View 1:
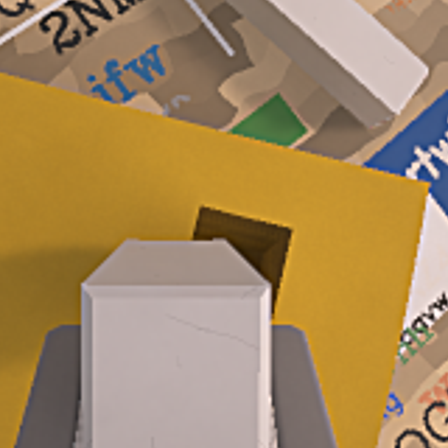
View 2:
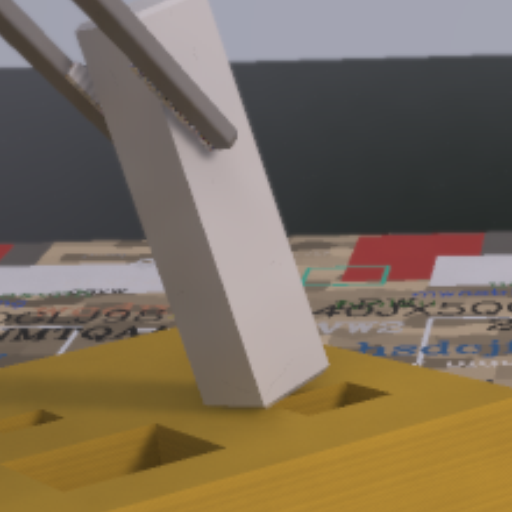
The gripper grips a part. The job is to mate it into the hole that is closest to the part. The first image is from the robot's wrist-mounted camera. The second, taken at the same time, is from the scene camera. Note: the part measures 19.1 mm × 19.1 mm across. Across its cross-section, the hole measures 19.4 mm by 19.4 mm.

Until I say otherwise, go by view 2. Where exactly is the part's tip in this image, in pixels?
(268,390)
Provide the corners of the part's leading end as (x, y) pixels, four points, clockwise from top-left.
(213,407), (270,372), (323,372), (266,409)
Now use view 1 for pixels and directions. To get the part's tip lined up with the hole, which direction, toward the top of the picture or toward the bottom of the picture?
up
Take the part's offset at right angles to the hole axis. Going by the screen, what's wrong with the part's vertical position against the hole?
It's low
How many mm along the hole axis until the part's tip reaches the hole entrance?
2.2 mm
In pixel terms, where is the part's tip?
(175,288)
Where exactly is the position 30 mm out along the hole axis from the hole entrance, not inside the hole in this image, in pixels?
(257,242)
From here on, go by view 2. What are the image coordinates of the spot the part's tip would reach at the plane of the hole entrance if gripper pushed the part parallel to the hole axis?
(270,400)
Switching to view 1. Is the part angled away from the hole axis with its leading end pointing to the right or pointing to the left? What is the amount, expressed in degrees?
3° right
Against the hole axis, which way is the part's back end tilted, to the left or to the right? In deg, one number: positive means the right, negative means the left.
-3
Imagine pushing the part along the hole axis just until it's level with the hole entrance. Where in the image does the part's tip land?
(175,289)
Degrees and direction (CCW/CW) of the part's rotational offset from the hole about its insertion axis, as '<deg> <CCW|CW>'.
15 CCW
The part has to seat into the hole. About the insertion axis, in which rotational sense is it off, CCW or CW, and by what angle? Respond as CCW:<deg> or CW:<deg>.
CCW:15
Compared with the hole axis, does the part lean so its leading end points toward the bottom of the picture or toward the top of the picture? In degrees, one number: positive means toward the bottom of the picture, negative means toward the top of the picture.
-11
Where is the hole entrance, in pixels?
(235,263)
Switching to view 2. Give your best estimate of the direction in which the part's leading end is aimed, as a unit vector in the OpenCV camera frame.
[0.29, 0.94, 0.19]
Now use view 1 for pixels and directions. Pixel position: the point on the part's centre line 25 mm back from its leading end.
(175,304)
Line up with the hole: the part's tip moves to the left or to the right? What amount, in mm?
12.1 mm right
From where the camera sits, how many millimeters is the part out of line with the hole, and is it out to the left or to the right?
12.1 mm, to the left
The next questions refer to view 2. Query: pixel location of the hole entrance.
(328,398)
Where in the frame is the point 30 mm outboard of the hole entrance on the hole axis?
(309,254)
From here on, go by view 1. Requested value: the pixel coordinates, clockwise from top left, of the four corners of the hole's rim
(200,205), (293,228), (271,321), (176,298)
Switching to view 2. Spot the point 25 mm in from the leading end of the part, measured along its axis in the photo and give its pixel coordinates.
(230,279)
